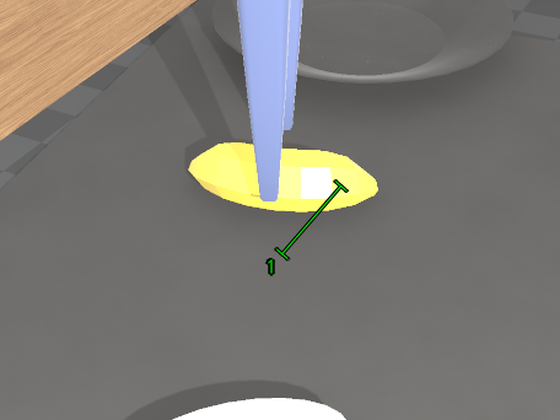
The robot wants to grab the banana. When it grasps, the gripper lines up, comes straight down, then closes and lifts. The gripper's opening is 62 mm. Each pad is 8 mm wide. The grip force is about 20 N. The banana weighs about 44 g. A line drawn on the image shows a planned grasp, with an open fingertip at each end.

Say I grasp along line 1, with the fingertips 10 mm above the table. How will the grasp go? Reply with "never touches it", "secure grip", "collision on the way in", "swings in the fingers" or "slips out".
collision on the way in
